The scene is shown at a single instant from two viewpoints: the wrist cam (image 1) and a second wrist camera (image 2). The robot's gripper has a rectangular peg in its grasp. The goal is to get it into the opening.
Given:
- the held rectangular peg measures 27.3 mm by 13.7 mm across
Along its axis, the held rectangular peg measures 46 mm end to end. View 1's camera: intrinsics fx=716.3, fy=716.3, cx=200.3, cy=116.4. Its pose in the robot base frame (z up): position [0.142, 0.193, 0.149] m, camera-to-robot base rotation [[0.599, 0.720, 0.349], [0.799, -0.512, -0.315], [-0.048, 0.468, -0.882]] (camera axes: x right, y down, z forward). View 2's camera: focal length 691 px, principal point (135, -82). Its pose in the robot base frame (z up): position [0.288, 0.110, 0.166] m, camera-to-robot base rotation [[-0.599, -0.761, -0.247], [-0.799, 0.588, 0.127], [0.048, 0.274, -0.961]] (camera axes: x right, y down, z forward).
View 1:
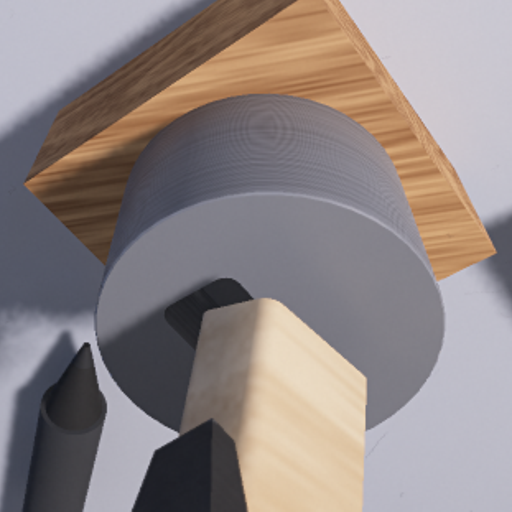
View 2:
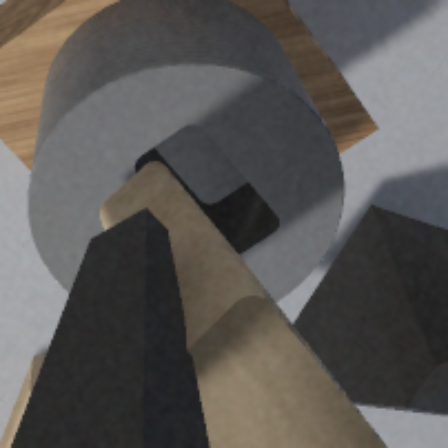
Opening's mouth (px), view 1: (244, 346)
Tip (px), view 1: (286, 348)
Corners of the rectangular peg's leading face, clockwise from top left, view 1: (196, 312), (272, 295), (372, 383), (298, 393)
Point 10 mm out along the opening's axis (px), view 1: (244, 397)
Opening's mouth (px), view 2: (208, 195)
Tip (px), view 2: (175, 243)
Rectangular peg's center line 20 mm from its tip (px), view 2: (210, 302)
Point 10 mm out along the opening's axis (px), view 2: (217, 236)
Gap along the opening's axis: 5.2 mm
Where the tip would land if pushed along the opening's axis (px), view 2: (172, 221)
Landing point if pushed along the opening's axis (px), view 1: (284, 324)
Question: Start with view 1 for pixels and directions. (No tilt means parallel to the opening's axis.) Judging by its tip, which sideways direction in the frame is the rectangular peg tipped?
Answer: Right
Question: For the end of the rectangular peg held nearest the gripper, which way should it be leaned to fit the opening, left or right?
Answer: right
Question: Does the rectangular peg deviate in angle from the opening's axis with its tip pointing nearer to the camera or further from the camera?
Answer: Nearer
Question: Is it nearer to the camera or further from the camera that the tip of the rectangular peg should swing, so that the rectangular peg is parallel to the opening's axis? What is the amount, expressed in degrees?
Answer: 18° further
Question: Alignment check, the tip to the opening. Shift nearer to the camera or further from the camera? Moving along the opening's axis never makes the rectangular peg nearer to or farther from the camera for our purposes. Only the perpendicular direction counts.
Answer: Further
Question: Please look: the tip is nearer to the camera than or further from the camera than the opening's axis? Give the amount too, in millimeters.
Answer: 4.8 mm nearer
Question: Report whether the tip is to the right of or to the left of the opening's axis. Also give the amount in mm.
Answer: 6.6 mm right
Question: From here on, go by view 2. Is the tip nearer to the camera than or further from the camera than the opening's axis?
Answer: Further
